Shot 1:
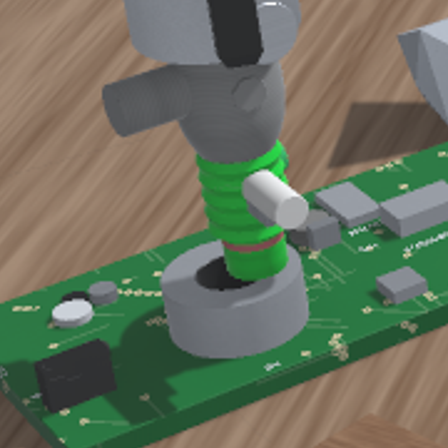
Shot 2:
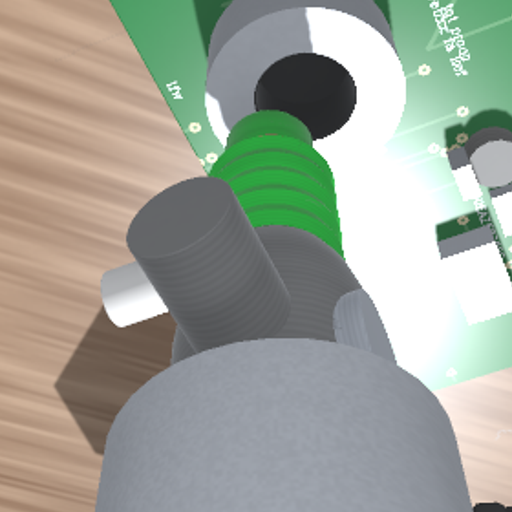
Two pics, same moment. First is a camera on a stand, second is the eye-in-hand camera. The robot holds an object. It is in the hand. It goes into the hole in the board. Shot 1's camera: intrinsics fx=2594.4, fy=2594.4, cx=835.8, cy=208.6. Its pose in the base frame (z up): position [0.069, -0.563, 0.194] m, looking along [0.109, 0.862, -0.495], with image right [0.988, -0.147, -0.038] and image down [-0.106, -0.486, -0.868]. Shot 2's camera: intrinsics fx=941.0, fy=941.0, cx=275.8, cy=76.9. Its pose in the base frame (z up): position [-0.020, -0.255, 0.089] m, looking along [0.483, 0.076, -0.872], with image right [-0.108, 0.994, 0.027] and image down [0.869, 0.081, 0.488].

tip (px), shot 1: [257, 265]
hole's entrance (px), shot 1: [231, 271]
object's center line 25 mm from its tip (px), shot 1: [229, 103]
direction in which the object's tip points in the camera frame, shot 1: [0.04, 0.87, 0.50]
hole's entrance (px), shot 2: [305, 98]
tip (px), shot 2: [269, 145]
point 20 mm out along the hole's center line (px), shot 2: [319, 229]
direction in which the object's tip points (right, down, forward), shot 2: [-0.03, -0.49, 0.87]
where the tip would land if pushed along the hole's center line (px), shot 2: [268, 132]
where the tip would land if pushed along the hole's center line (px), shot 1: [260, 280]

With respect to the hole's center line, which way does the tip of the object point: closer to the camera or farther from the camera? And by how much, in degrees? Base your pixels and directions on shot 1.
0.0°

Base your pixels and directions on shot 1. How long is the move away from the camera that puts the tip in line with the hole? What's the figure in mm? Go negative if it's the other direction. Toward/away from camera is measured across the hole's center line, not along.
3.7

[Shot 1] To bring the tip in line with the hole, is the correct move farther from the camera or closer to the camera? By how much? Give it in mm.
farther, 3.7 mm
